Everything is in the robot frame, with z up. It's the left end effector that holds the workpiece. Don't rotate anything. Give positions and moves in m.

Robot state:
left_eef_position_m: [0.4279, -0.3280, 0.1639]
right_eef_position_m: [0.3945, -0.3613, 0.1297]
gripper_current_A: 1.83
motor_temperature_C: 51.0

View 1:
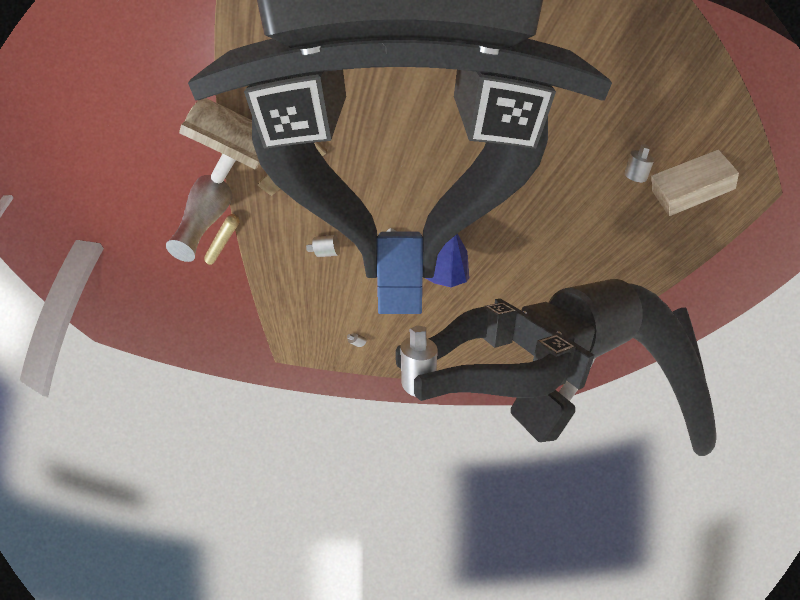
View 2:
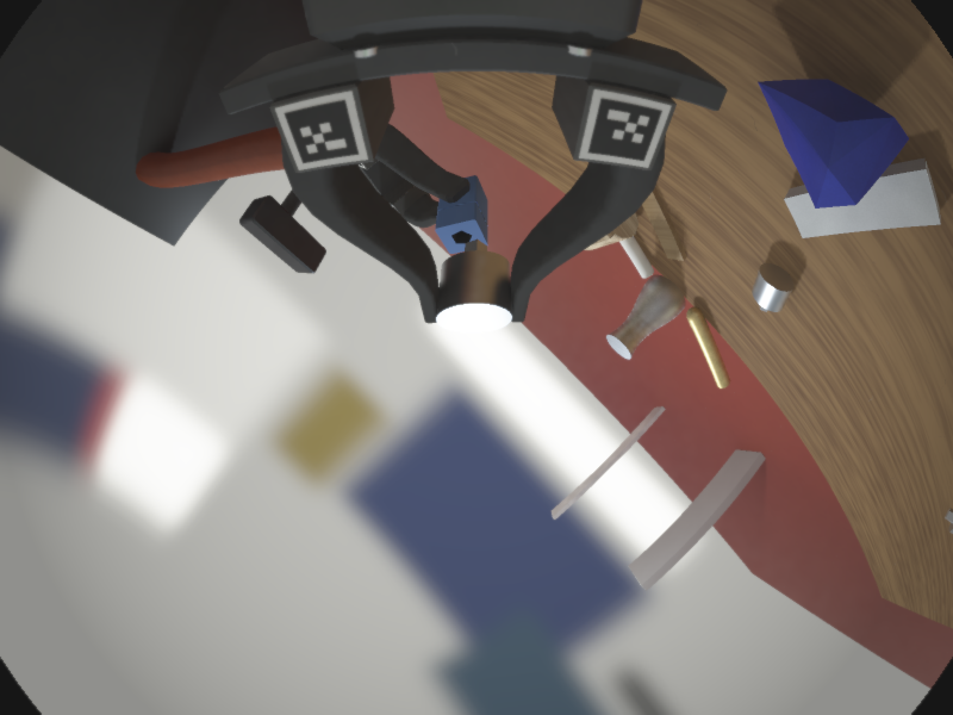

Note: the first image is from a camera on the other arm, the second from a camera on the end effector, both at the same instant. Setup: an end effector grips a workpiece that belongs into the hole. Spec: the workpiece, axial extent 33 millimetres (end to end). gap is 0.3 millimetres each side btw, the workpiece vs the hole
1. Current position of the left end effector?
[0.4279, -0.3280, 0.1639]
